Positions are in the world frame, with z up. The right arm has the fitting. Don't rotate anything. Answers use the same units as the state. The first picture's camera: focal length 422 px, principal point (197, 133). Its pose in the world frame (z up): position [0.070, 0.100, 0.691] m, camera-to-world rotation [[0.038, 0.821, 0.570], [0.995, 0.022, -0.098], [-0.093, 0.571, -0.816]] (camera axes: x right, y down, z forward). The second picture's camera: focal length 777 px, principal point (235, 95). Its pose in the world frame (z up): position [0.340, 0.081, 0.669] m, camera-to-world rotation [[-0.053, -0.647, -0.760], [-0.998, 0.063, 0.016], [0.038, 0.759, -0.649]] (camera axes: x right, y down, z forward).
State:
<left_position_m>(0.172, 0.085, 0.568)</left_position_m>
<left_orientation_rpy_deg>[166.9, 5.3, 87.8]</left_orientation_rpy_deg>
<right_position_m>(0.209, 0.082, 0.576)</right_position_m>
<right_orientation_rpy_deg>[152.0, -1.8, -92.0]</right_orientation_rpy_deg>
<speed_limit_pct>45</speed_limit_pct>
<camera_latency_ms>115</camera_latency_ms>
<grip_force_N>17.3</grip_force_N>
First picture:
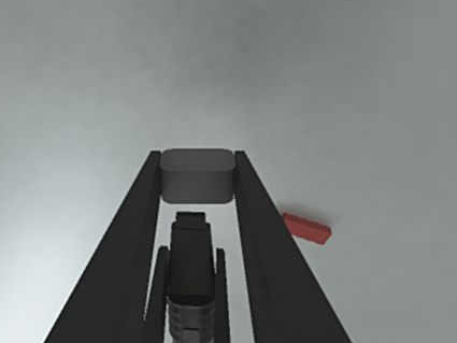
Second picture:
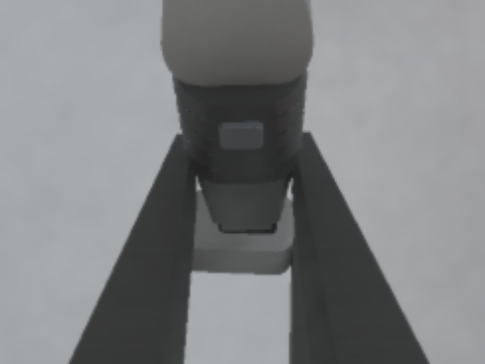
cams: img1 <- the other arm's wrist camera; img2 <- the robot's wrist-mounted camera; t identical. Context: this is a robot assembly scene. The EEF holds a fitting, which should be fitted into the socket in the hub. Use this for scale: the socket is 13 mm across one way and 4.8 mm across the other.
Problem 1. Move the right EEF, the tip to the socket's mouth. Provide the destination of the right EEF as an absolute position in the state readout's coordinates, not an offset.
(0.203, 0.082, 0.572)
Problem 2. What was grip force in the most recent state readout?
17.3 N
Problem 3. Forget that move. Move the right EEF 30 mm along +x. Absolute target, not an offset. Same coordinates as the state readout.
(0.239, 0.082, 0.576)
